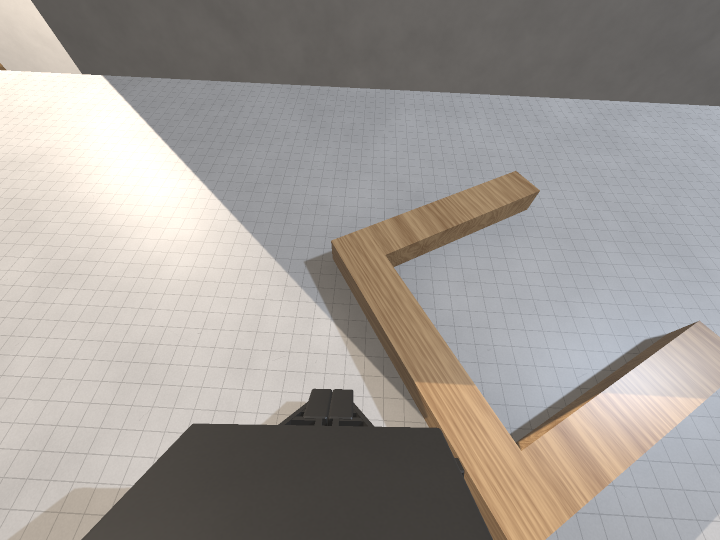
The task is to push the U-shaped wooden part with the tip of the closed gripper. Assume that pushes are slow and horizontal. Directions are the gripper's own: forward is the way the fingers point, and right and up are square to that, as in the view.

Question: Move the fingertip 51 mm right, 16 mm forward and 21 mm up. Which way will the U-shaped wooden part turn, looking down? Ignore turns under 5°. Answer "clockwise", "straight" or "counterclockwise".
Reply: straight

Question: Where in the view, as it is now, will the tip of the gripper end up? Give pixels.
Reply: (431, 345)

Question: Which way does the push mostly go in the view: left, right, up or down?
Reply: right

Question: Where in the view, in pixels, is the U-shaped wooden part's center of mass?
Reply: (486, 314)
